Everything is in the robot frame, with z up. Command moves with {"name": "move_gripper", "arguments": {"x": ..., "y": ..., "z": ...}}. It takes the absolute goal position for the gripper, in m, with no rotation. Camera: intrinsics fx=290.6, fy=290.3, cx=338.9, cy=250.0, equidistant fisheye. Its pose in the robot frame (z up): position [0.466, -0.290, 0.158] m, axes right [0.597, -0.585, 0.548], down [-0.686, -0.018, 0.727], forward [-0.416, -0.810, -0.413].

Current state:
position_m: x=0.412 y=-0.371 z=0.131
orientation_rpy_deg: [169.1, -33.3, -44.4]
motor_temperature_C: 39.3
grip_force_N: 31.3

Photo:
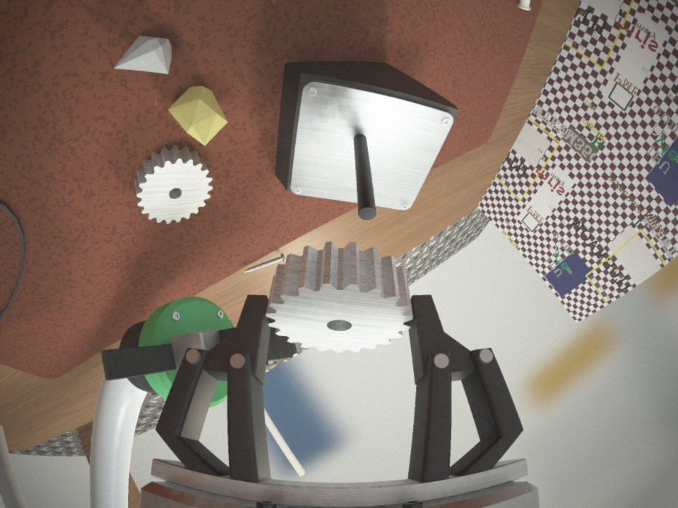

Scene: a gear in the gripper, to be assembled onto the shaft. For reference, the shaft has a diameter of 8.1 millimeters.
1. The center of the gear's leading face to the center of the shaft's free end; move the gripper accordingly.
{"name": "move_gripper", "arguments": {"x": 0.431, "y": -0.395, "z": 0.107}}
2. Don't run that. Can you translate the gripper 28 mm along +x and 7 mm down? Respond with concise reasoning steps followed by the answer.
Now at x=0.412 y=-0.371 z=0.131
Move by x=0.028 y=0.000 z=-0.007
x: 0.412 + 0.028 = 0.440
y: -0.371 + 0.000 = -0.371
z: 0.131 - 0.007 = 0.124
Final answer: {"name": "move_gripper", "arguments": {"x": 0.440, "y": -0.371, "z": 0.124}}
